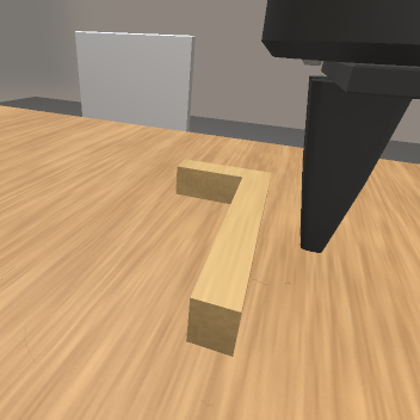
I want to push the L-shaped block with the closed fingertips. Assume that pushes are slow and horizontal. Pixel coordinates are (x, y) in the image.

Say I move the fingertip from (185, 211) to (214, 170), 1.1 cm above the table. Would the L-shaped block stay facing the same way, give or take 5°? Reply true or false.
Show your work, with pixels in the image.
In the image, it goes mostly up.
The center of mass is at (231, 215).
The push's line passes left of the center of mass.
Pushing up, left of the center of mass, turns it clockwise.
Answer: false
